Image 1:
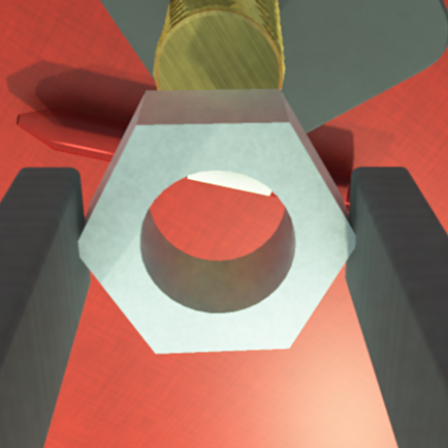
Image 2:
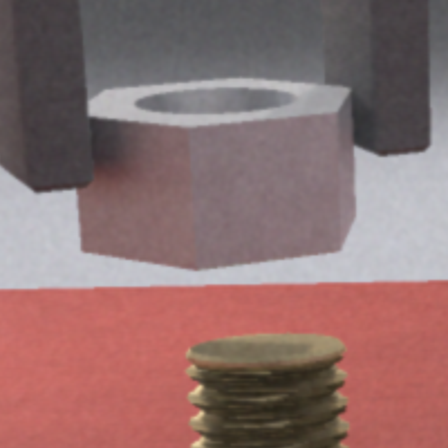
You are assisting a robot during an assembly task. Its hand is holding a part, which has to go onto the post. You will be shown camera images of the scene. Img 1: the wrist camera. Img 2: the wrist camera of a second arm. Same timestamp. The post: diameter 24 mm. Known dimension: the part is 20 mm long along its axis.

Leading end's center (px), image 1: (217, 198)
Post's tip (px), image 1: (219, 76)
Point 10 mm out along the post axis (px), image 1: (217, 97)
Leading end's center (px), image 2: (223, 234)
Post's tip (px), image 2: (265, 344)
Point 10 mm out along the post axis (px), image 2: (261, 276)
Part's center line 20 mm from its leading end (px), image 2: (216, 103)
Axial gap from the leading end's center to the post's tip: 14.8 mm
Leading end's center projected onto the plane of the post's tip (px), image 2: (228, 330)
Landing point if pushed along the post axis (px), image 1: (220, 161)
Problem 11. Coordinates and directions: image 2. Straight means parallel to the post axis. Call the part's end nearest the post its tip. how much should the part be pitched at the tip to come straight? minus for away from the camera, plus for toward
+7.9°
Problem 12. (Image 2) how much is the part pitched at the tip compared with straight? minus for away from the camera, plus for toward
-7.9°
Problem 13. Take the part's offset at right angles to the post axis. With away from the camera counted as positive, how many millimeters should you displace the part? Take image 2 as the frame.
-15.8 mm
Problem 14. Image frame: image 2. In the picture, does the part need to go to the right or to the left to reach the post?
It needs to go to the right.
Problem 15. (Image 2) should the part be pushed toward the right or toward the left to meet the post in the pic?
toward the right
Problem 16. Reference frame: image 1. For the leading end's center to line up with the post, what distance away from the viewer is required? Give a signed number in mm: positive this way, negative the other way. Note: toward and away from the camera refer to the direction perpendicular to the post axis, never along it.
-16.6
